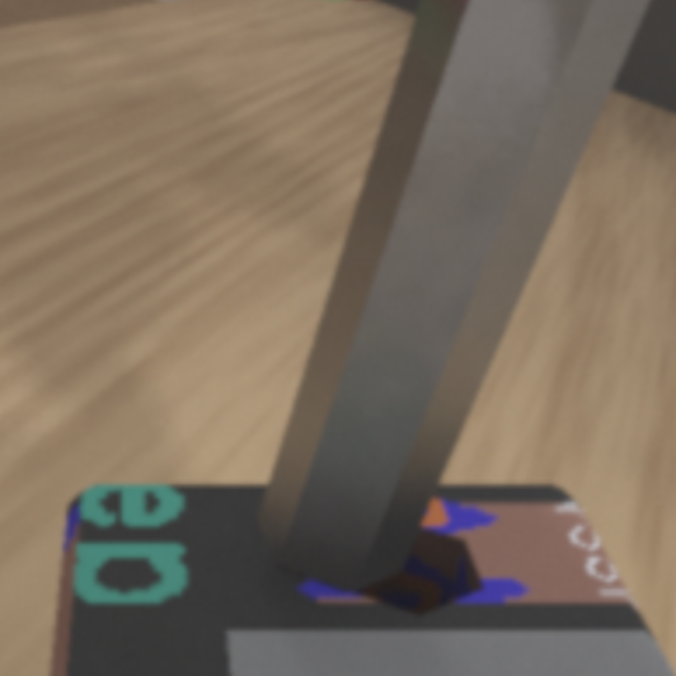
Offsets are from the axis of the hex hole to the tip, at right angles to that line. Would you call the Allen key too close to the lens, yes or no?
Yes

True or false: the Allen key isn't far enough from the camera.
True

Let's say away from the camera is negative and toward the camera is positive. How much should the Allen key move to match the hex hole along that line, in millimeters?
-1.2 mm

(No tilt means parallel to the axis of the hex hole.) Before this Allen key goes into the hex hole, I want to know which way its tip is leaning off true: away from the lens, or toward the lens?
Toward the lens

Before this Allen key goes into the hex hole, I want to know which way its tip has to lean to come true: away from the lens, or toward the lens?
Away from the lens

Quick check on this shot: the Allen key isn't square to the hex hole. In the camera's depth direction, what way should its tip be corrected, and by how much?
Away from the camera, 5°

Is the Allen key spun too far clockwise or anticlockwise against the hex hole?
anticlockwise

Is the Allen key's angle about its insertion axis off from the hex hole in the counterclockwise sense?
Yes.

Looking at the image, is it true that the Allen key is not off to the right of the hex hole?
Yes

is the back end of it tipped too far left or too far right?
right

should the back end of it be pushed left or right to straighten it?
left

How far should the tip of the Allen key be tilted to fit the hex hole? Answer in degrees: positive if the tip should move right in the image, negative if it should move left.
+11°
